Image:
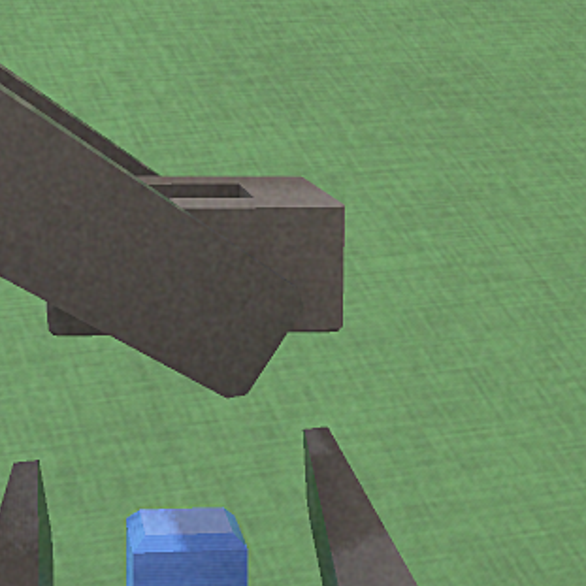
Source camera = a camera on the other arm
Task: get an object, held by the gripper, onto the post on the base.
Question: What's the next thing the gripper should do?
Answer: It's lined up and straight, so slide it straight on.
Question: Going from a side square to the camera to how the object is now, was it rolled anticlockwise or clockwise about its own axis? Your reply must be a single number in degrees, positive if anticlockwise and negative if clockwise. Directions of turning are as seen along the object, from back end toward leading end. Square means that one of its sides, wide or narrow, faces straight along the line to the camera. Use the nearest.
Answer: 5
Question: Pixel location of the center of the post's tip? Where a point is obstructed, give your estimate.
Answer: (185, 520)
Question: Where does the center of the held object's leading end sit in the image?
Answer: (184, 308)
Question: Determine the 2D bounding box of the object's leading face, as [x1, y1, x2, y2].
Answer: [44, 284, 345, 337]
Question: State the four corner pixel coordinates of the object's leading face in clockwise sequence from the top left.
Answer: (44, 287), (299, 284), (345, 332), (48, 337)
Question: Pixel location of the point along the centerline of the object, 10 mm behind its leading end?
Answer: (185, 195)
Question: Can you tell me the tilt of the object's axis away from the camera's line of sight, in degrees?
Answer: 80°
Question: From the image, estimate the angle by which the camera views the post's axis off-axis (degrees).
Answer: 73°
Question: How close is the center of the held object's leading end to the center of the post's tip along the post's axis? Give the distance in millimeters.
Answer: 20 mm
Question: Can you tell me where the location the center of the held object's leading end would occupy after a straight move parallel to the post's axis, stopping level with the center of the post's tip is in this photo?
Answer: (184, 521)
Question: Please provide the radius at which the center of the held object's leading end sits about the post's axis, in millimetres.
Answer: 0 mm
